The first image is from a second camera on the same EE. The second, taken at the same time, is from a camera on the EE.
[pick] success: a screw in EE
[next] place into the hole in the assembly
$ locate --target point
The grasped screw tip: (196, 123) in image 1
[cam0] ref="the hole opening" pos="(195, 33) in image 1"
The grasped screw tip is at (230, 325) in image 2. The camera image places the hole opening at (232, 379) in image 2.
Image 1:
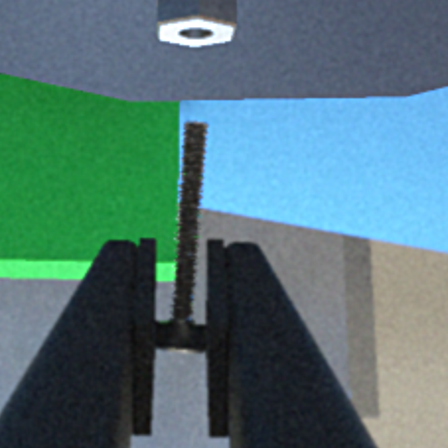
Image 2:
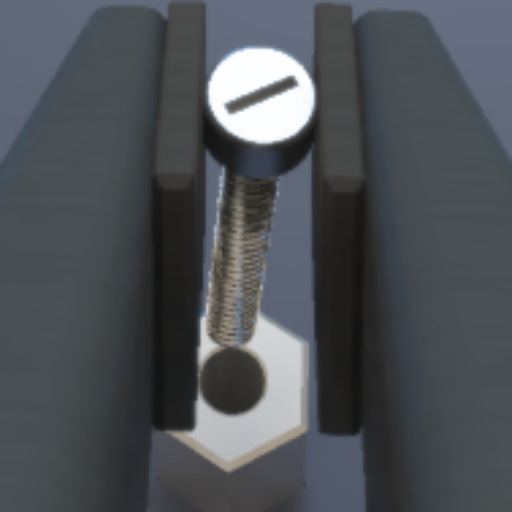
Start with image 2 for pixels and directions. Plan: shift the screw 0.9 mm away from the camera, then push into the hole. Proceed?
Not yet. Tilt the screw's rear end 4° left and 5° toward the camera, pivoting on its tip. Then make that move, and slide it straight in.
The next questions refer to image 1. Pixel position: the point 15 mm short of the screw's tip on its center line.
(186, 258)
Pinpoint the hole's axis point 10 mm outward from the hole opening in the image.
(195, 116)
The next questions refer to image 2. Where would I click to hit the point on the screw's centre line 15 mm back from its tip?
(248, 193)
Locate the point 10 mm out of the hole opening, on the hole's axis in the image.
(231, 317)
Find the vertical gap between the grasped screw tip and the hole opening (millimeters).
11.0
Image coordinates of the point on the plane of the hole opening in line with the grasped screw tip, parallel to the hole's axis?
(231, 394)
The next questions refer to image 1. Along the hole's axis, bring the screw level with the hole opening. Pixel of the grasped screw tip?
(196, 31)
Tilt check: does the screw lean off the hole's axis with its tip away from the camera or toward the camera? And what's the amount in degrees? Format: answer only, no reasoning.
5° toward
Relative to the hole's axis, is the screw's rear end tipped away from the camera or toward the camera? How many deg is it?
5° away
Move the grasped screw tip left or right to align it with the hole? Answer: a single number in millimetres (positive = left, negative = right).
0.0
